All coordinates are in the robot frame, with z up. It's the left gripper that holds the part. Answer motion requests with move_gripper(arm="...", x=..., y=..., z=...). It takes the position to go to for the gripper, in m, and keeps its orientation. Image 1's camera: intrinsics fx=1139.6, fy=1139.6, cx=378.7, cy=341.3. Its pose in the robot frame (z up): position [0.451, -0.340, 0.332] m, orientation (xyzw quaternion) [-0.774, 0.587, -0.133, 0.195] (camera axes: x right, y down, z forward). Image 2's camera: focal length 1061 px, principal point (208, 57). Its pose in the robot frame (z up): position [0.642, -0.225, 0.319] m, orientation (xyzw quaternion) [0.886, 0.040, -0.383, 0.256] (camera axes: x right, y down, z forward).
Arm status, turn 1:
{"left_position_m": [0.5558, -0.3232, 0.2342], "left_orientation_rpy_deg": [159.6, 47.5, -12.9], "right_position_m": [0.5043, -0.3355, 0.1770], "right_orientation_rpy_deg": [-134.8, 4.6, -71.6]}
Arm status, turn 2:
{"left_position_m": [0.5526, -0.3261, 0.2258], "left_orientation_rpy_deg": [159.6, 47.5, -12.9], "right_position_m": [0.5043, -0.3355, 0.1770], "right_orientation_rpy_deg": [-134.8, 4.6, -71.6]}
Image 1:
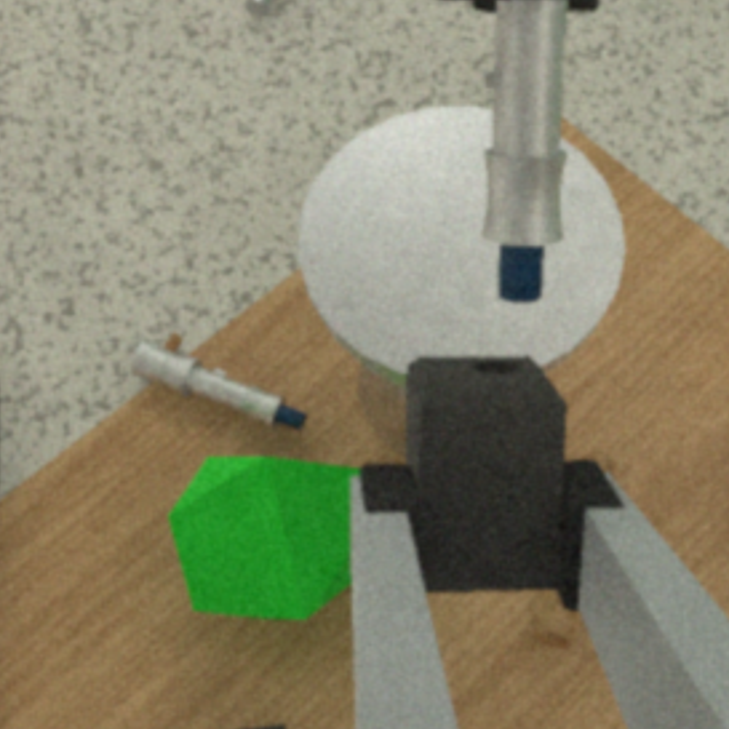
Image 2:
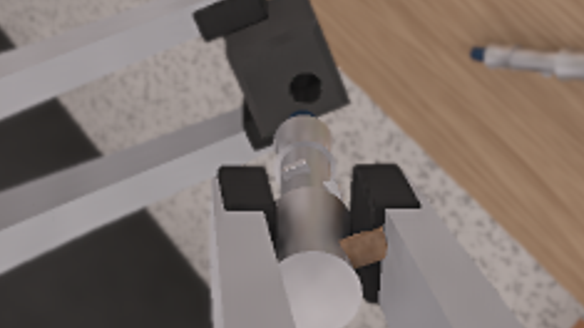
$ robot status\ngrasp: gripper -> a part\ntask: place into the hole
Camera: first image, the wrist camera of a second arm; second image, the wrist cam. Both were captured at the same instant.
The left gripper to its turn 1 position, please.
move_gripper(arm="left", x=0.5558, y=-0.3232, z=0.2342)
